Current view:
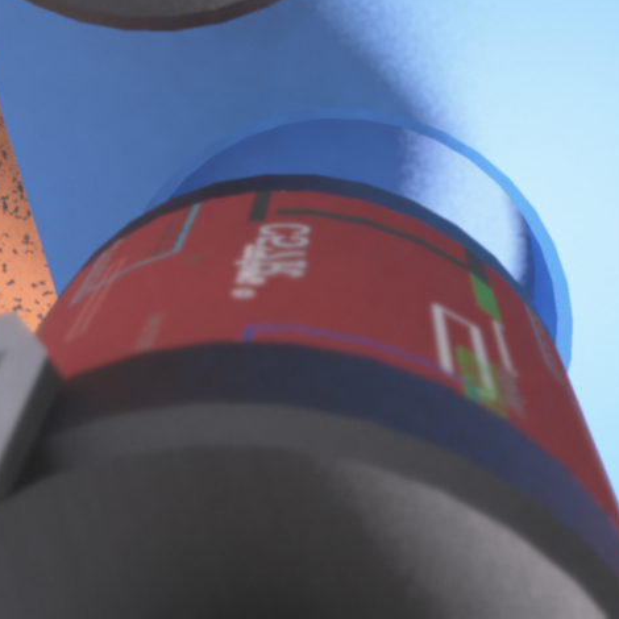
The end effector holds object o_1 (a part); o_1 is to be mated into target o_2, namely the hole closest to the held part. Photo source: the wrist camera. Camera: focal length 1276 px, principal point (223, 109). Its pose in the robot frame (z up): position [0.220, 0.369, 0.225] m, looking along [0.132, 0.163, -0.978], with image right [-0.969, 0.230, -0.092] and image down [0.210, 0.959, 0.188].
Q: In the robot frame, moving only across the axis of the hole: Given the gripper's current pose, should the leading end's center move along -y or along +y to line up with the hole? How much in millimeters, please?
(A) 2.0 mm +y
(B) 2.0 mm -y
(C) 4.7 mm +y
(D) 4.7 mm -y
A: C
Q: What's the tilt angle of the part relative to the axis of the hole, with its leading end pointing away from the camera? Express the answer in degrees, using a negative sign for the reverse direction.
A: -1
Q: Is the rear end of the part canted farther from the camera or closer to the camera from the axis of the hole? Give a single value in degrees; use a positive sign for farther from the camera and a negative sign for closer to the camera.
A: 1
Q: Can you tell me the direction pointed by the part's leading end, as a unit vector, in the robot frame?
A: [-0.01, -0.01, -1.00]
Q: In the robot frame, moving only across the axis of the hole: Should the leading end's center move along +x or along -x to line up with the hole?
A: -x
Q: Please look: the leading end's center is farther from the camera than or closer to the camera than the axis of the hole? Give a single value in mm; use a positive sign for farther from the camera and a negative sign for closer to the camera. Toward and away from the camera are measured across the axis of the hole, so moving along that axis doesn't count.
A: -3.5
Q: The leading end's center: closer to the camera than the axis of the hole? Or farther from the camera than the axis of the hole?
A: closer
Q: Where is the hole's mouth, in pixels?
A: (338, 333)
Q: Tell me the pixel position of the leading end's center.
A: (294, 432)
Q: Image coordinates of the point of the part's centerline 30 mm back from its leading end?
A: (279, 567)
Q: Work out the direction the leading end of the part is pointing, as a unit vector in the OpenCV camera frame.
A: [0.10, -0.20, 0.97]
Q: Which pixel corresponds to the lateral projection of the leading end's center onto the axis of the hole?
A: (336, 461)
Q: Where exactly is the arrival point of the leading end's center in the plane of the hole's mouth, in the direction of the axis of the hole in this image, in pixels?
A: (305, 310)
